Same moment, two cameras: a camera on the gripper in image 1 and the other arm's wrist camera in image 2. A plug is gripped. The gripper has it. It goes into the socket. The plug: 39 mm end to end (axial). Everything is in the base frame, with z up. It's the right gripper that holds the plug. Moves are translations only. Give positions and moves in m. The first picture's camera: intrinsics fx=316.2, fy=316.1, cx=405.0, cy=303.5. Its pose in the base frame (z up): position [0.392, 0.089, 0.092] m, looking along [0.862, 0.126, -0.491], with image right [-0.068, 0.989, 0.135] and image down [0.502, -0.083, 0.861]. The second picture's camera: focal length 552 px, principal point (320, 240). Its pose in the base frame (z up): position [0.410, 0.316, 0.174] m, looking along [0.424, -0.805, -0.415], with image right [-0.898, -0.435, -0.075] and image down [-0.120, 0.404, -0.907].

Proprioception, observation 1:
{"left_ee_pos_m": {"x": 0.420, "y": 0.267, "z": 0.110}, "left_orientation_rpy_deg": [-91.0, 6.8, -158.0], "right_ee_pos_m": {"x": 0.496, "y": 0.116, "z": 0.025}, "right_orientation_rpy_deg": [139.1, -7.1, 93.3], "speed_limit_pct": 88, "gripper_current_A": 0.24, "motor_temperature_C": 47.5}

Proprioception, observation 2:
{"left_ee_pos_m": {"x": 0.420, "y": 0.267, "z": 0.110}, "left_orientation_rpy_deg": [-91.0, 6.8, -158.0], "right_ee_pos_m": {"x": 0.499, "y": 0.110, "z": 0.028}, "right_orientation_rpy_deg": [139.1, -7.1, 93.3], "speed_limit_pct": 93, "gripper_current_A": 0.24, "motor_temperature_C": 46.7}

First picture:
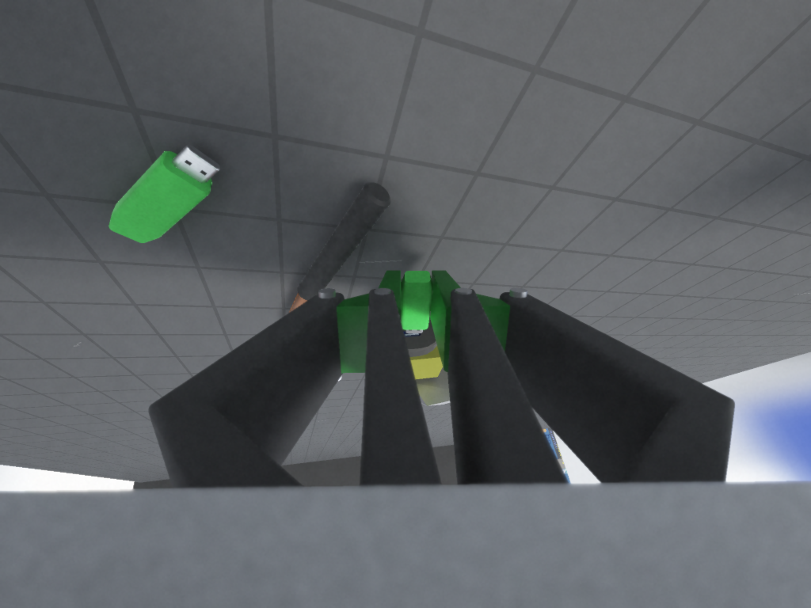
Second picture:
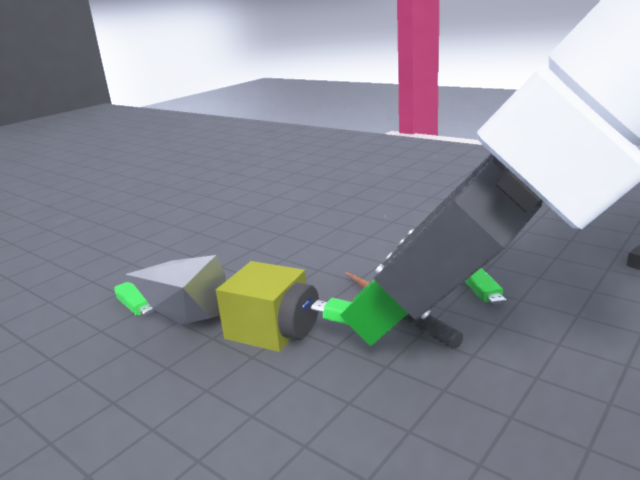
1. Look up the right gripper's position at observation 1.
{"x": 0.496, "y": 0.116, "z": 0.025}
